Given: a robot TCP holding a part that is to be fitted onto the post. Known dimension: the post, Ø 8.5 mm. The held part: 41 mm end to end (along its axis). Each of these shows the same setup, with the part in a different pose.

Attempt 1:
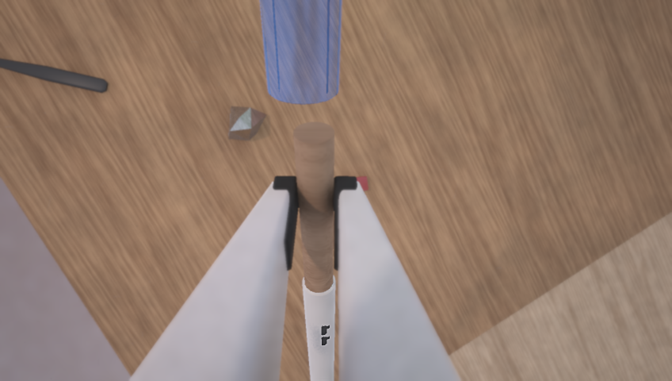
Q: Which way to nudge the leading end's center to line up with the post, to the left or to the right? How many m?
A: right, 0.0016 m
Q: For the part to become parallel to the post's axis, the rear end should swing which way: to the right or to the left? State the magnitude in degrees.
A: left, 1°
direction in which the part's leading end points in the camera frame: [-0.03, 0.79, 0.61]

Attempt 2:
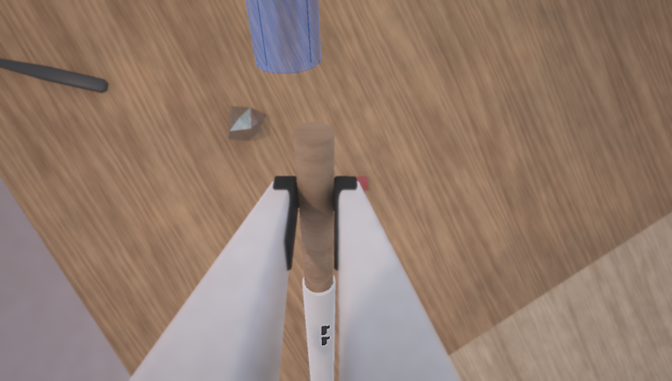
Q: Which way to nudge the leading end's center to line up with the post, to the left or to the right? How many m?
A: right, 0.0042 m
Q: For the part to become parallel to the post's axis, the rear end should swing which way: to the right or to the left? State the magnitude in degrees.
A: right, 2°
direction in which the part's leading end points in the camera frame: [0.02, 0.78, 0.63]

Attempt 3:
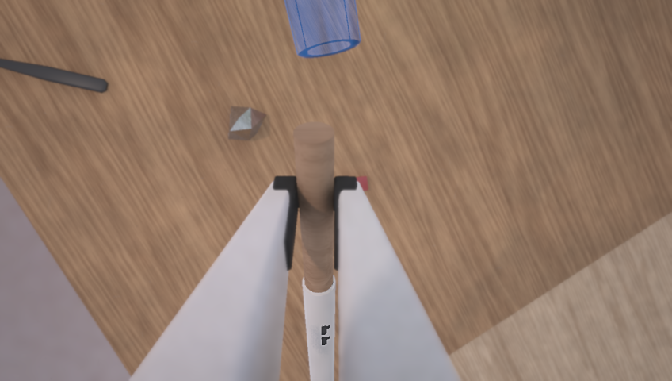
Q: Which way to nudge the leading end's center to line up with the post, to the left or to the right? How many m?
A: left, 0.0033 m
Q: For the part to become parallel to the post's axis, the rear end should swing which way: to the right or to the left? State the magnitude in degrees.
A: right, 11°
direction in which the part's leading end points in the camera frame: [0.18, 0.81, 0.55]

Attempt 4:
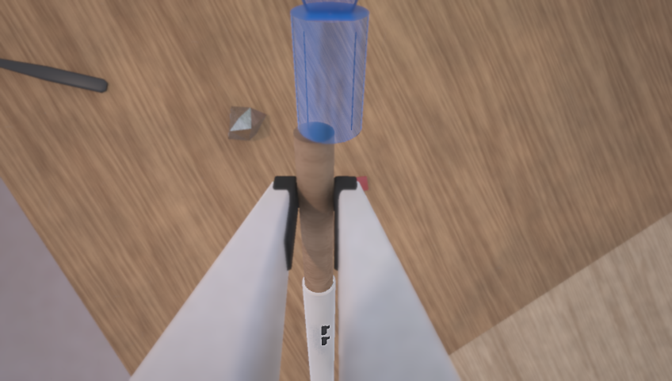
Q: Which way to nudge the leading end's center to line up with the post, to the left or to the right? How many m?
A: left, 0.0033 m
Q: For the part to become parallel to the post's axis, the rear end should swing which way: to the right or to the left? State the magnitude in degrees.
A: 0°
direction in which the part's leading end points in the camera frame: [-0.01, 0.76, 0.64]

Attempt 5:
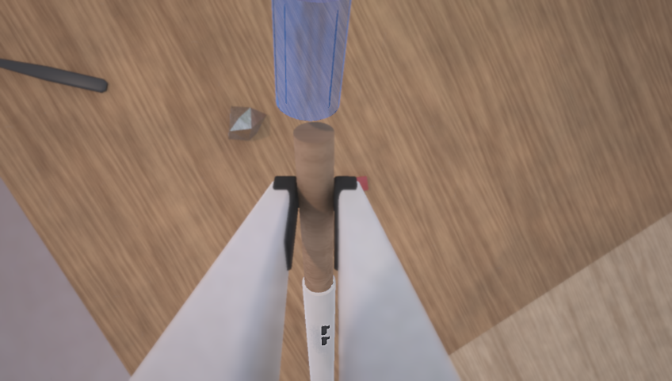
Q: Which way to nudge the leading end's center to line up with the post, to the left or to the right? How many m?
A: right, 0.0010 m
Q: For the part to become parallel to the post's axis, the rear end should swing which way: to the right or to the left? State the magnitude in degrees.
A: left, 4°
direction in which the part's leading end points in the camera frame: [-0.09, 0.67, 0.74]

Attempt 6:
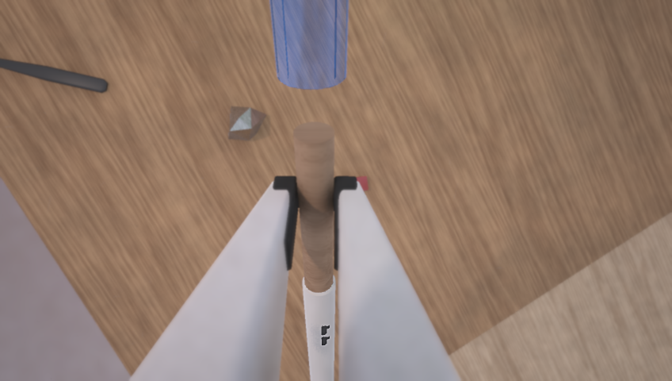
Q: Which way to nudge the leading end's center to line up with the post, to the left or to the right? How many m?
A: 0.0000 m
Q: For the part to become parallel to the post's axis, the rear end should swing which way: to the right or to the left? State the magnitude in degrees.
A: 0°
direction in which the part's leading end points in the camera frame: [-0.01, 0.76, 0.64]

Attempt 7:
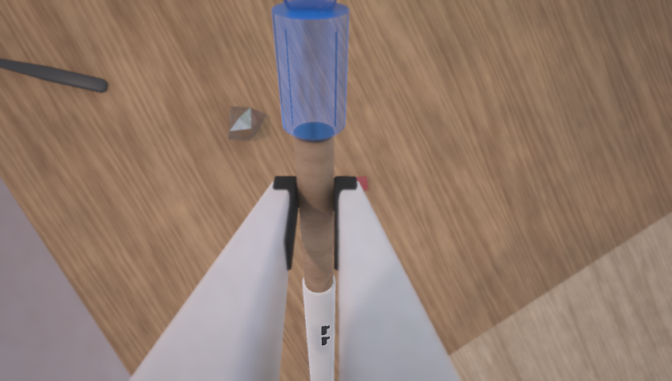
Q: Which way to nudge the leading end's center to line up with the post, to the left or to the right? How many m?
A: left, 0.0001 m
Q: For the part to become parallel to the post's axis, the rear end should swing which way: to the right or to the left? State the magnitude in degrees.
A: 0°
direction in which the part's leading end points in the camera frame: [-0.01, 0.76, 0.64]

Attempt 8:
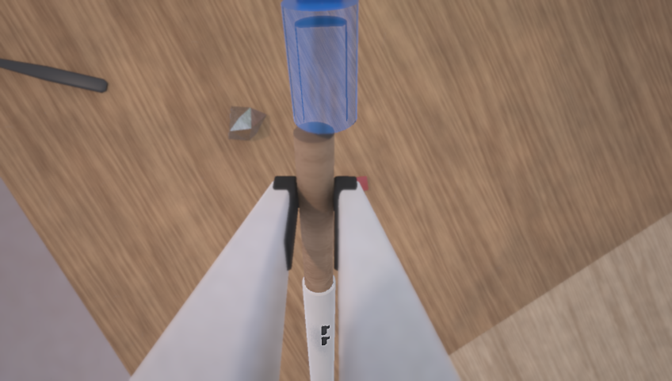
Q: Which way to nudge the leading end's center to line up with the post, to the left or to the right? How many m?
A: left, 0.0024 m
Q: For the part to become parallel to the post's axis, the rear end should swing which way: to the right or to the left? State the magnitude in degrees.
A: right, 2°
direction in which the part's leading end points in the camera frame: [0.03, 0.77, 0.63]
